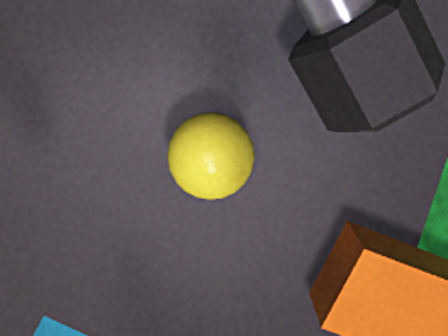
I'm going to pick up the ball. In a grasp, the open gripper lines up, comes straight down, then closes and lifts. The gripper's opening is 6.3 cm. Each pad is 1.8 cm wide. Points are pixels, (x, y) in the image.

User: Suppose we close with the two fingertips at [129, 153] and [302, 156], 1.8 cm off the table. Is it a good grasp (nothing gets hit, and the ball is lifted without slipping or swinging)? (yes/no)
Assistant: yes
